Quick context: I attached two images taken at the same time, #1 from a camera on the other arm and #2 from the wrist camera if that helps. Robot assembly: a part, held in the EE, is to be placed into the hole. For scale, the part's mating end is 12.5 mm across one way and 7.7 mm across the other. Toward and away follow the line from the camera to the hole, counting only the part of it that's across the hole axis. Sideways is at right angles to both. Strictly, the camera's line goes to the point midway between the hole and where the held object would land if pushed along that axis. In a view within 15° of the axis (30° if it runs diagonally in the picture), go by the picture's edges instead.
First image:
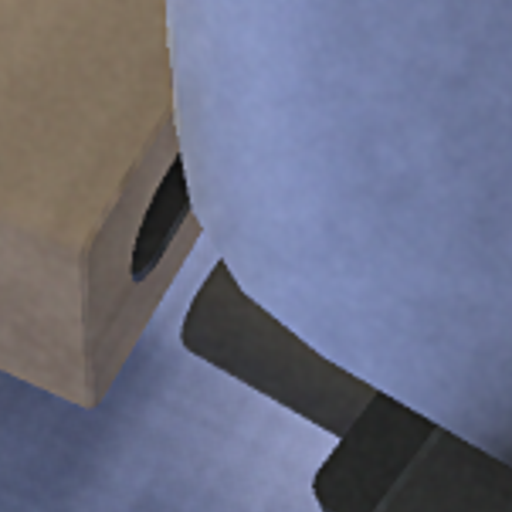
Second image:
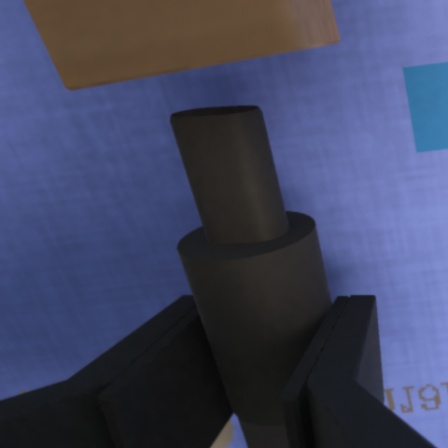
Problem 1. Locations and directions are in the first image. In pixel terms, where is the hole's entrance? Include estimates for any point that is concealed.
(178, 192)
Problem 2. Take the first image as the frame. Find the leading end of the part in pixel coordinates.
(224, 275)
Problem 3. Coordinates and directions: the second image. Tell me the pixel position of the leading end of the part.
(215, 110)
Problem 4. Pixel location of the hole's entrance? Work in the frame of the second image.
(222, 63)
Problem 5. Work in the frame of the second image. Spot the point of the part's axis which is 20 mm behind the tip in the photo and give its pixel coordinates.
(250, 240)
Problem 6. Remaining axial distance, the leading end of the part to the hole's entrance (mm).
5.8 mm
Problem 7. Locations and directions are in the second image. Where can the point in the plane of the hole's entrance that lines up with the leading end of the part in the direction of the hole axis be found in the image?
(199, 67)
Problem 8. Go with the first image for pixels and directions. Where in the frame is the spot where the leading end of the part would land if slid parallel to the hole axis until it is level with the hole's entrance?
(154, 245)
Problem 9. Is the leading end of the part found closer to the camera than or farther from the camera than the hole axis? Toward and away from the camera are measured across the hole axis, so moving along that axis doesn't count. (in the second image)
Farther
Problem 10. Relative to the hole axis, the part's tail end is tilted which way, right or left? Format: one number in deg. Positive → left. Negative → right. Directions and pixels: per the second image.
5
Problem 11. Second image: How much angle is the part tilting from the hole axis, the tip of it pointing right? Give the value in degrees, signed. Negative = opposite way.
5
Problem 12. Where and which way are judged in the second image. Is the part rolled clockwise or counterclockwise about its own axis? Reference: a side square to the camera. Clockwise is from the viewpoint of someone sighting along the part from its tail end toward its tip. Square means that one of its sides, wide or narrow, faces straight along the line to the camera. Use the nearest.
Counterclockwise
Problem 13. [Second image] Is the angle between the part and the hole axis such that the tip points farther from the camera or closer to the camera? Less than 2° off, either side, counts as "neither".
Closer
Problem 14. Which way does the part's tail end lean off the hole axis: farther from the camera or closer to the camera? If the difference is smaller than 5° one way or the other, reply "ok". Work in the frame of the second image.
ok
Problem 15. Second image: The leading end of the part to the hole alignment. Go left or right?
Right
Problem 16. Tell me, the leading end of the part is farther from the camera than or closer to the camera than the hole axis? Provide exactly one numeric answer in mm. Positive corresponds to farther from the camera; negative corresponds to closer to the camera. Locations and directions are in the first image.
-0.5
